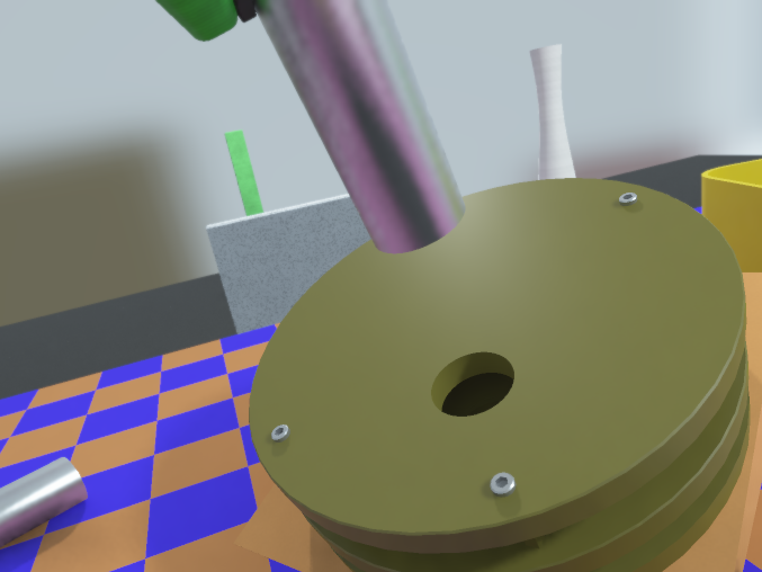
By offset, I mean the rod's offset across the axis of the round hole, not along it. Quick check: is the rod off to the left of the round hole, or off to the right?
It's off to the right.

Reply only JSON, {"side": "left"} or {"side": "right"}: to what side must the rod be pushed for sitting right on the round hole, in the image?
{"side": "left"}

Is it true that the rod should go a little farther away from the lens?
Yes
